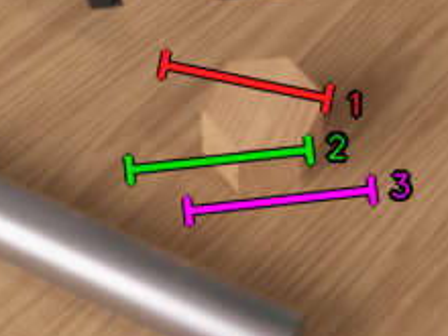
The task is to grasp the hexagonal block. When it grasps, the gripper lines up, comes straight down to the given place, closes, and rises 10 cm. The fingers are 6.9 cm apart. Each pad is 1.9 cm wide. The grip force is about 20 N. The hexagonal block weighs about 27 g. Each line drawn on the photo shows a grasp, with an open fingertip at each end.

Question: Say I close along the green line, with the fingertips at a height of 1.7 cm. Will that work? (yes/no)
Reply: no
